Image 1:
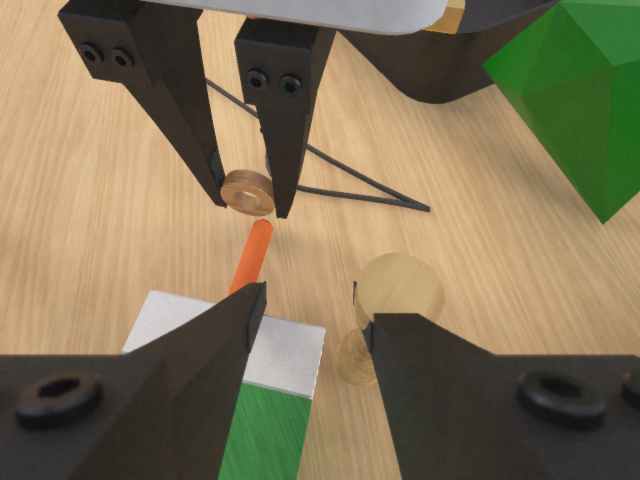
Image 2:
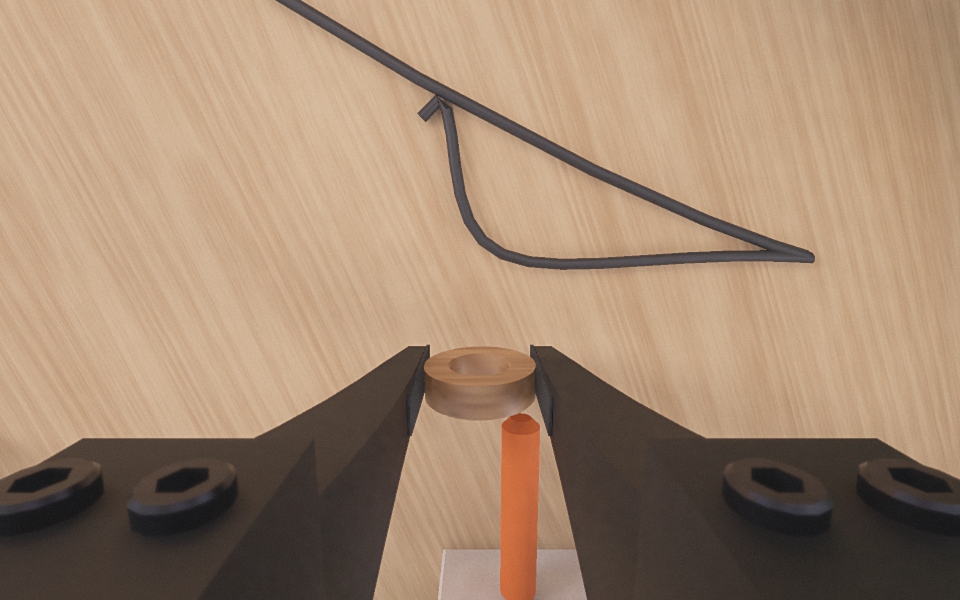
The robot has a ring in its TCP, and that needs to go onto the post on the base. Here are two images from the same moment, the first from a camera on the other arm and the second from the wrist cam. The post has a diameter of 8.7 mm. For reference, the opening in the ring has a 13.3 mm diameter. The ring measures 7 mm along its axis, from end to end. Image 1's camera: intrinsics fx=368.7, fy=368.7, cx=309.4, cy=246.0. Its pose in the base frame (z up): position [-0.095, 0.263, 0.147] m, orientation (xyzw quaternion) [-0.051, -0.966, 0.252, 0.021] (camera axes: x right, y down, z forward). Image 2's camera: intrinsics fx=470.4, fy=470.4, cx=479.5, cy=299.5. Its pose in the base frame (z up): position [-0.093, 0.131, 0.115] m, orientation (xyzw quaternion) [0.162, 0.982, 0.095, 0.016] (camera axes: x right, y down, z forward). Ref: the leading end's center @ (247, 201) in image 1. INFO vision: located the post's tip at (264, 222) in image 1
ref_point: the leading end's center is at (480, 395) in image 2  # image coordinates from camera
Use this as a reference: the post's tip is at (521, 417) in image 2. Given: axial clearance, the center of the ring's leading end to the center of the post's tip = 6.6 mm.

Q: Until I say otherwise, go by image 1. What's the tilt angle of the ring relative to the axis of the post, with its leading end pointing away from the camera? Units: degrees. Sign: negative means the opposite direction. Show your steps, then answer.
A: Leading end at (247, 201)
10 mm back along its center line: (253, 182)
If it were straight, that would be at (254, 182)
The difference has a component of 0.3 px nearer to the camera
At about 1.35 px/mm, that's 0.3 / 1.35 = 0.2 mm
Its back end leans asin(0.2 / 10) = 1° that way, so its leading end points further from the camera
Answer: +1
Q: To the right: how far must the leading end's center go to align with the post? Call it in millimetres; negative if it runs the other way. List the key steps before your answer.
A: Leading end at (247, 201), post at (264, 222)
Gap along the axis ≈ 6.6 mm
Pushed straight on, it lands at (242, 213)
Its miss has a component of 23.7 px to the left
Scale that way ≈ 2.44 px/mm
Offset = 23.7 / 2.44 = 9.7 mm
Answer: +9.7
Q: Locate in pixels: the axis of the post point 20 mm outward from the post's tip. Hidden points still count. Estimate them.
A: (277, 185)
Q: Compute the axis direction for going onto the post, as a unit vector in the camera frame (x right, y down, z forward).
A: [-0.22, 0.85, -0.48]
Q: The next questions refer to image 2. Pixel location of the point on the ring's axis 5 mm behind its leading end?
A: (479, 373)
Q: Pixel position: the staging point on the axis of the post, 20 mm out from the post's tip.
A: (522, 331)
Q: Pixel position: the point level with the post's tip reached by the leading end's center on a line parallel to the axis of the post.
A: (480, 424)
